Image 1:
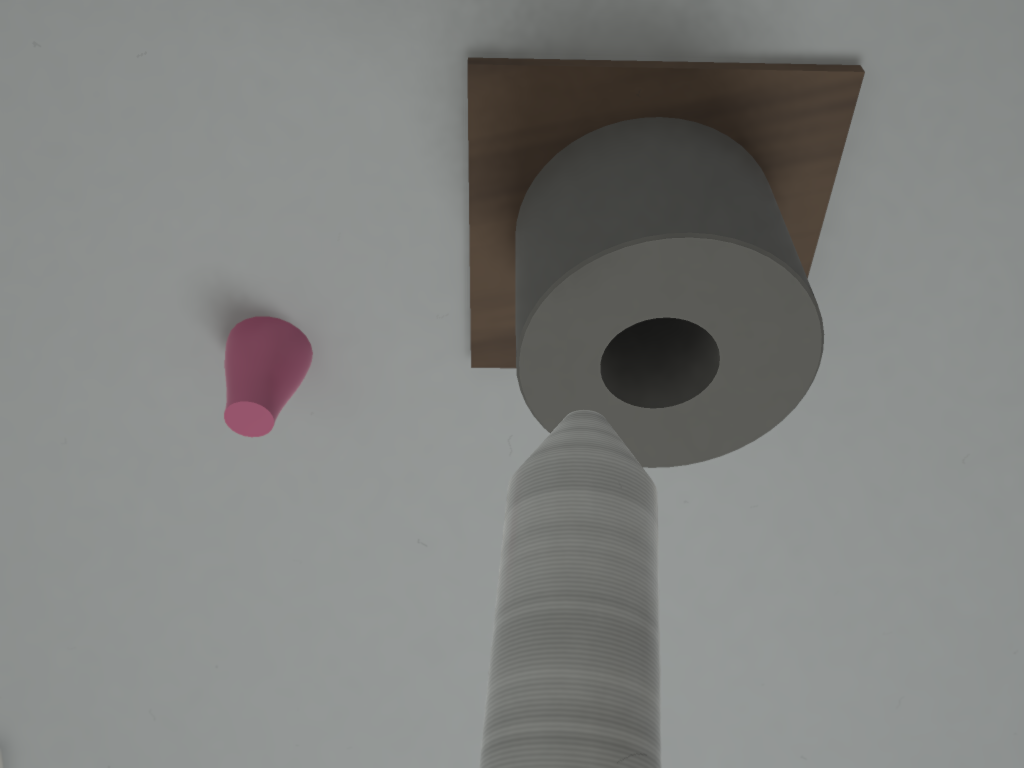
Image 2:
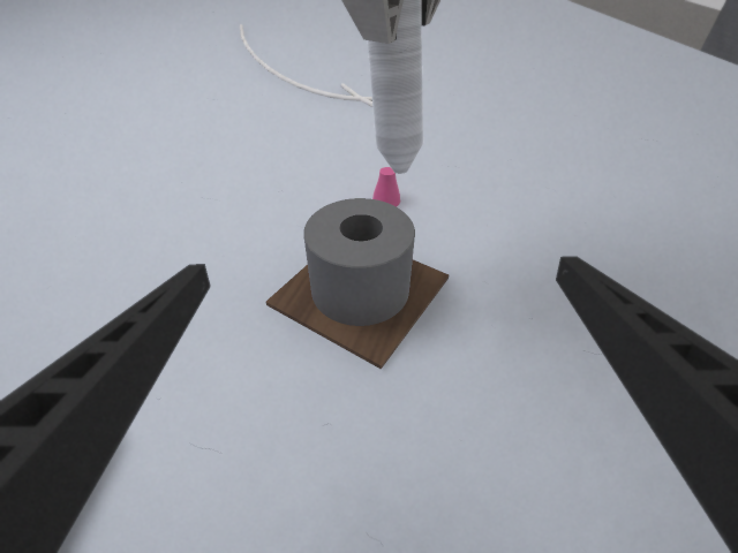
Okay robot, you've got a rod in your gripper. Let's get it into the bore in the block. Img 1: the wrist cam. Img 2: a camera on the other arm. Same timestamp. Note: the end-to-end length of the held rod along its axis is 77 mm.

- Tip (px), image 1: (585, 422)
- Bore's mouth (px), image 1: (659, 364)
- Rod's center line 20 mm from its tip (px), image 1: (579, 543)
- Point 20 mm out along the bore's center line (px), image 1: (674, 446)
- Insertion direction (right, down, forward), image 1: [0.00, -0.66, 0.75]
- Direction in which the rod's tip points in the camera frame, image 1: [0.08, -0.78, 0.62]
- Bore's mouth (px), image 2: (361, 227)
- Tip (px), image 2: (400, 171)
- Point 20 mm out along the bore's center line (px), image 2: (360, 192)
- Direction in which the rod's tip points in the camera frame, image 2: [0.09, 0.81, 0.57]
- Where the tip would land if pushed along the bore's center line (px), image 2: (397, 219)
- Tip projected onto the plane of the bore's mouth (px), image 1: (575, 311)
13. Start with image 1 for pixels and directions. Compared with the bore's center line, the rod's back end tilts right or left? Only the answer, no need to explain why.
Left
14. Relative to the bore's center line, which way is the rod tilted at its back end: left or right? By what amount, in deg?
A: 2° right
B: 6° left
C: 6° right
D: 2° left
B
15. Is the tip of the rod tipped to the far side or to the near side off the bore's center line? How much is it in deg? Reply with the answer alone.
9° to the near side
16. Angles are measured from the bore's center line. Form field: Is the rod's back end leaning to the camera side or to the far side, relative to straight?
The back end leans 9° to the far side.
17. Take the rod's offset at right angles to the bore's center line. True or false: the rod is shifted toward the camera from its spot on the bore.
True
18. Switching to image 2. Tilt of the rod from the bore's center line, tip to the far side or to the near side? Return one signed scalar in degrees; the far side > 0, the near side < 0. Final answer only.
-9
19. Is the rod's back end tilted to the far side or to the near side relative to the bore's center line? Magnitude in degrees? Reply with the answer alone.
9° to the far side
